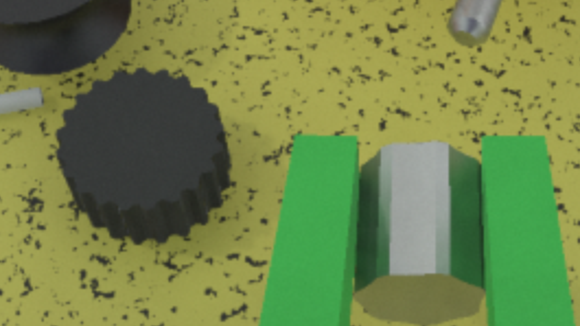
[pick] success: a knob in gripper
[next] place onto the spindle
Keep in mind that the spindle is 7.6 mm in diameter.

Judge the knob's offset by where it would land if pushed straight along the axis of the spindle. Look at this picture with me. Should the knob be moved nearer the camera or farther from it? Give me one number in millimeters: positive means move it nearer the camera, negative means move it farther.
+1.1 mm
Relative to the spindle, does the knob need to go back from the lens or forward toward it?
Forward toward the lens, 1.1 mm.
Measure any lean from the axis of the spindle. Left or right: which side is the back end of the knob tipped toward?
Right
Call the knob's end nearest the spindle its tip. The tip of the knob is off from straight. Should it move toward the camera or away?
toward
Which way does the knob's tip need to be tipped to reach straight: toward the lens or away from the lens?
Toward the lens, by 4°.
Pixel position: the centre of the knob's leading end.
(421, 171)
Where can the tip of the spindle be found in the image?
(464, 38)
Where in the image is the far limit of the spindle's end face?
(462, 45)
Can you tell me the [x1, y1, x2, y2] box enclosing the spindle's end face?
[453, 30, 476, 46]
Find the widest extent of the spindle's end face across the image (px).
24 px
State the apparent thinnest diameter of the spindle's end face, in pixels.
14 px
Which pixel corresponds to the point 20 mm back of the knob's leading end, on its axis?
(420, 286)
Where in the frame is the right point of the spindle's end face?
(476, 42)
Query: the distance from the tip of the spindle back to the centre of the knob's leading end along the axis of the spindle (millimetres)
26.8 mm
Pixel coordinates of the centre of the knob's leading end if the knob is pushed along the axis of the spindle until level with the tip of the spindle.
(470, 45)
